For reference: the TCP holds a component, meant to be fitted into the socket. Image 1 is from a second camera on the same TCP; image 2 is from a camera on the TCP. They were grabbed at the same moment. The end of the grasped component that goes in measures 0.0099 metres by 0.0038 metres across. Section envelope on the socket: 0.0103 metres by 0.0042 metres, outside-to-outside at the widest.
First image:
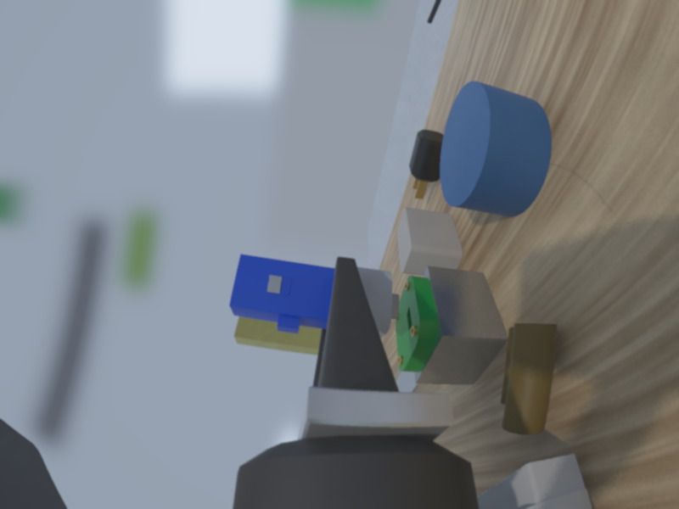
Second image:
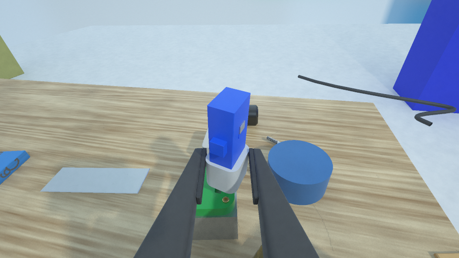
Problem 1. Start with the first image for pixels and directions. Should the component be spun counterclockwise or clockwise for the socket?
Counterclockwise
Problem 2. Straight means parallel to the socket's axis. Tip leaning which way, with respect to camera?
Away from the camera.
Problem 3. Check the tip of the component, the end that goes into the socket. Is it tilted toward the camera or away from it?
Away from it
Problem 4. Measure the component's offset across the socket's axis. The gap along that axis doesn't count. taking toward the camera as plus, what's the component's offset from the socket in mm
+5 mm
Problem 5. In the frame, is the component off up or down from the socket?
up
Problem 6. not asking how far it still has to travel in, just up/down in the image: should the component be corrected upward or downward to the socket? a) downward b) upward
a
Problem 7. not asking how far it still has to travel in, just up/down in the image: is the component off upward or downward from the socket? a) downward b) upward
b
